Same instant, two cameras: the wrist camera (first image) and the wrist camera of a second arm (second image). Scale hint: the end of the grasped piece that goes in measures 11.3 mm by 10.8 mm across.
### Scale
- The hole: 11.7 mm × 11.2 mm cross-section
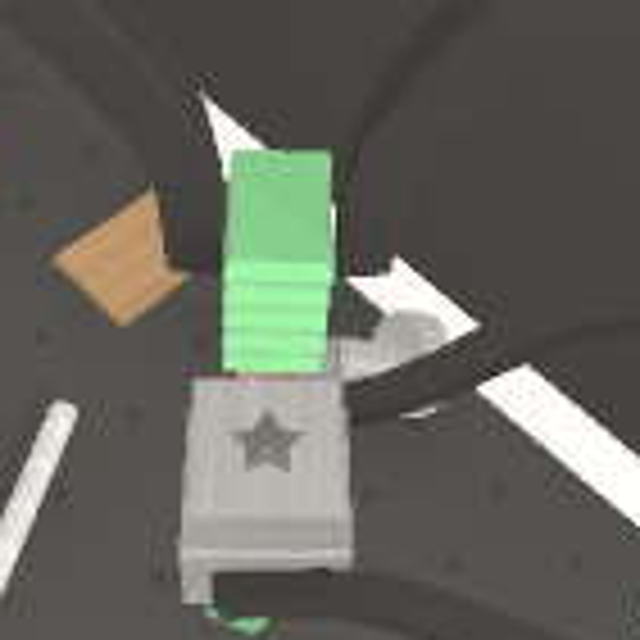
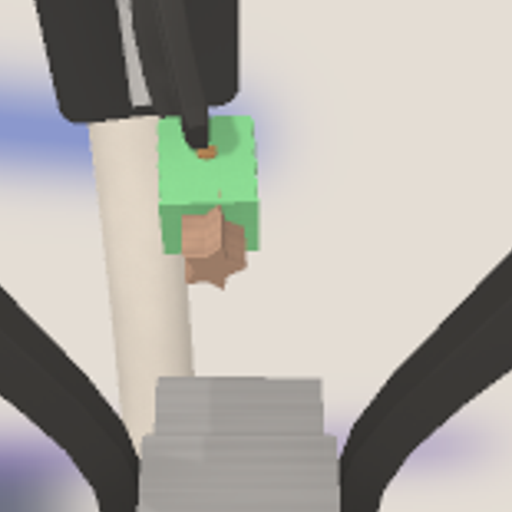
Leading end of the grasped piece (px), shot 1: [270, 352]
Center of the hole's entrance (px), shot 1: [267, 443]
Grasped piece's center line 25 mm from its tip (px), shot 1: [278, 231]
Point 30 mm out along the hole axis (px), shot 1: [268, 323]
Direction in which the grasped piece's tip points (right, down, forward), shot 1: [-0.05, 0.59, 0.81]
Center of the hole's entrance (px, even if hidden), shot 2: [239, 420]
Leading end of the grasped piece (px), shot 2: [212, 270]
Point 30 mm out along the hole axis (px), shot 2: [239, 271]
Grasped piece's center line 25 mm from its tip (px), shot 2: [207, 160]
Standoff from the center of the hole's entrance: 30.0 mm
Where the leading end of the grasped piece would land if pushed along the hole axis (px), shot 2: [210, 418]
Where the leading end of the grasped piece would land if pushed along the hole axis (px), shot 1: [269, 469]
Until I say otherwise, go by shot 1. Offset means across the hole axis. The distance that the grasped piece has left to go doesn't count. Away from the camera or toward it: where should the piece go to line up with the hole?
Away from it
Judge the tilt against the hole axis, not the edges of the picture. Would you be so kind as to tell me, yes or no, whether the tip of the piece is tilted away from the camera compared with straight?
Yes
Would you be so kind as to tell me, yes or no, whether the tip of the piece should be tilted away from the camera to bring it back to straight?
No
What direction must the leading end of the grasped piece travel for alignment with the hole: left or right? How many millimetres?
Left, 0.3 mm
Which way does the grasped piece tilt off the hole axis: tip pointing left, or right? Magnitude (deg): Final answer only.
Left, 2 degrees
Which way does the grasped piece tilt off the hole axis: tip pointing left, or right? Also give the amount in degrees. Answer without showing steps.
Left, 2 degrees
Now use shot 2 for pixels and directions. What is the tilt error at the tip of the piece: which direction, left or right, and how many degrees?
Right, 3°
